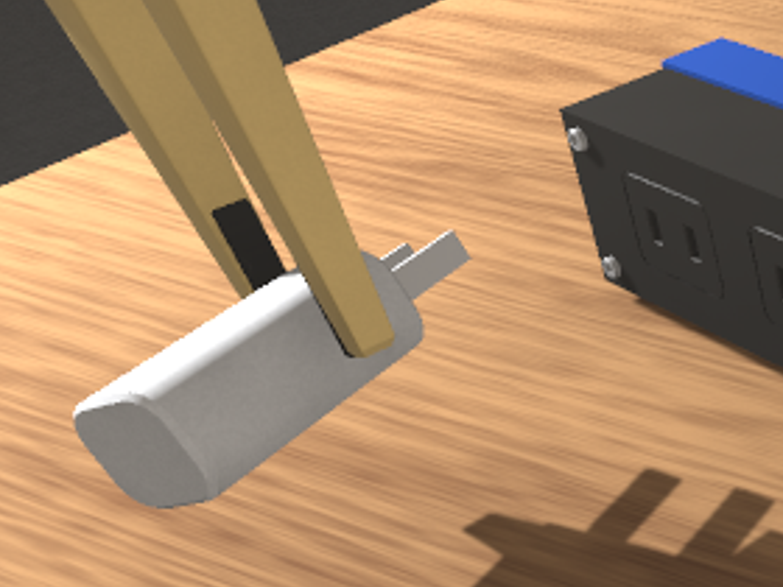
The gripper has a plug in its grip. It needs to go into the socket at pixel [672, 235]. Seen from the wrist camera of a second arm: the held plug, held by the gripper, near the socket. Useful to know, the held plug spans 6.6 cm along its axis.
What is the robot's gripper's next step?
Tilt the plug's back end 10° toward the top of the picture and 18° further from the camera, pivoting on its tip. Turn it 20° clockwise, as seen from its back end. Shift the plug 17 mm toward the bottom of the picture and 5 mm nearer to the camera. Then push it straight in.
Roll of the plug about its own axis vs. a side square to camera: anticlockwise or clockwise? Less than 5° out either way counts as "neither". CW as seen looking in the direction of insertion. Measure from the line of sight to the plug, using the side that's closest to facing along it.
Clockwise
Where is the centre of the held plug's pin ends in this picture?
(437, 250)
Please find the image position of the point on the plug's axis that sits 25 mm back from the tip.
(339, 318)
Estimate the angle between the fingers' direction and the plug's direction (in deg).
97
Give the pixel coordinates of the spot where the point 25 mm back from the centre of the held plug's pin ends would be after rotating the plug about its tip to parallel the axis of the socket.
(306, 307)
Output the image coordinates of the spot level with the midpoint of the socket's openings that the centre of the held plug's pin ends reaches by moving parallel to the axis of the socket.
(624, 169)
